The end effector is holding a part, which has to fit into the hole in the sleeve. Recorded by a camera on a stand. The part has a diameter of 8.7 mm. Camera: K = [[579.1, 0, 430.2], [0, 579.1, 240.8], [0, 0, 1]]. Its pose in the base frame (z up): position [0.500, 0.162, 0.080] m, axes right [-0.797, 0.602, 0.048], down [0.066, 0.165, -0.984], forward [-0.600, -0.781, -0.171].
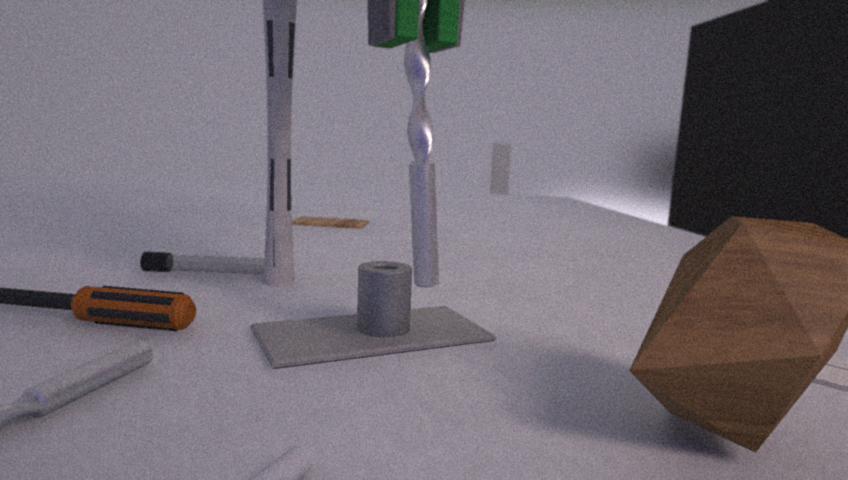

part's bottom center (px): (426, 284)
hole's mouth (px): (385, 266)
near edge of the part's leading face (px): (427, 287)
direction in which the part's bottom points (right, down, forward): [0.04, 0.98, 0.21]
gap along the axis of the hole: 1.9 mm
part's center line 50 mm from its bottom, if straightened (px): (433, 136)
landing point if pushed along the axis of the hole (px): (426, 290)
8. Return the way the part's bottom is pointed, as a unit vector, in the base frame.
[-0.09, 0.02, -1.00]
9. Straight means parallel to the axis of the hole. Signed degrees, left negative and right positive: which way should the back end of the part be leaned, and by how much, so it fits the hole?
+5.0°
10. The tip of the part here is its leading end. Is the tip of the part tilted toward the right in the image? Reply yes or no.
yes
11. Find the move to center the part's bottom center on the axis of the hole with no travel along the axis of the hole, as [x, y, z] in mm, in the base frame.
[-7.3, -37.3, 0.0]
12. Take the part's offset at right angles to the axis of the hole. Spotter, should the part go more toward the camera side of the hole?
No
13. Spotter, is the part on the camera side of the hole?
Yes
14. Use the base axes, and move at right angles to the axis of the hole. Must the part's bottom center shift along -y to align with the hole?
yes
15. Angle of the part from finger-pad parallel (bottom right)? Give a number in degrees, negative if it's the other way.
5.3
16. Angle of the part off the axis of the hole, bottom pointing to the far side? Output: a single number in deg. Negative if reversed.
1.9
